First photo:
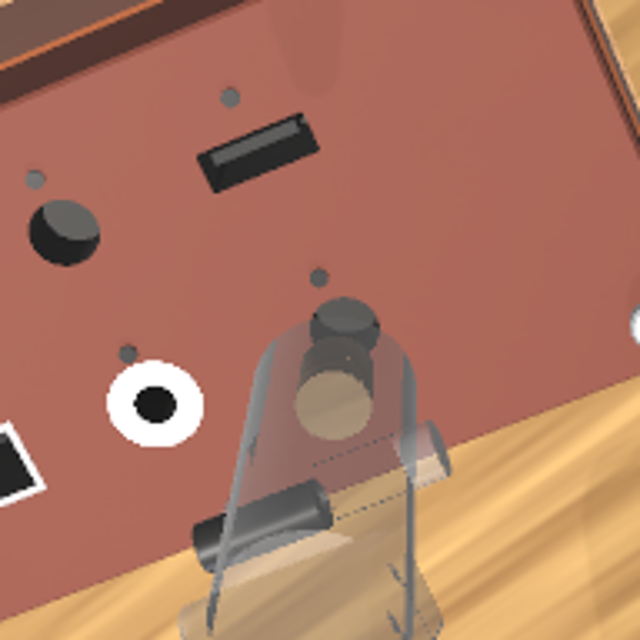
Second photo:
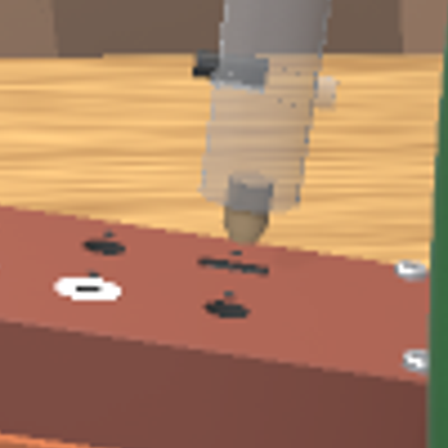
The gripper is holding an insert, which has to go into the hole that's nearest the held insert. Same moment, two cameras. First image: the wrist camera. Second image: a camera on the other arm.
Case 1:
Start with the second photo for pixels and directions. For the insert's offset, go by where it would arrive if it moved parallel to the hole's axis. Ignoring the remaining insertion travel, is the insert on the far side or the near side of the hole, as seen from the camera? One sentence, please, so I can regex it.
It is on the far side.
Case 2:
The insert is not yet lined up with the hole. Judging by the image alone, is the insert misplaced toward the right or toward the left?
Toward the right
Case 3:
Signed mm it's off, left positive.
-1.0 mm
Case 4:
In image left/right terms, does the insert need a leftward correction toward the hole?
Yes
